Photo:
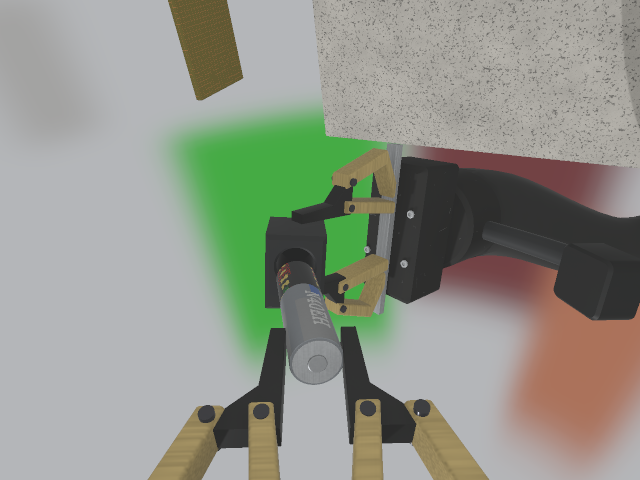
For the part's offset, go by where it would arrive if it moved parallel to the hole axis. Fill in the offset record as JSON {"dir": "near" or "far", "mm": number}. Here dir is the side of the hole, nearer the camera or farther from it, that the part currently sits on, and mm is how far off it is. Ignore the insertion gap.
{"dir": "far", "mm": 2.9}

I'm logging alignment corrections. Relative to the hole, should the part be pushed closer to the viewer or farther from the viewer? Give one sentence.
It should be pushed closer to the viewer.

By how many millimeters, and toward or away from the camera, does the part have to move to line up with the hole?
2.9 mm toward the camera.

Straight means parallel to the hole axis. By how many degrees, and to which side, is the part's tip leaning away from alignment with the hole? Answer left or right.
6.9 degrees, left
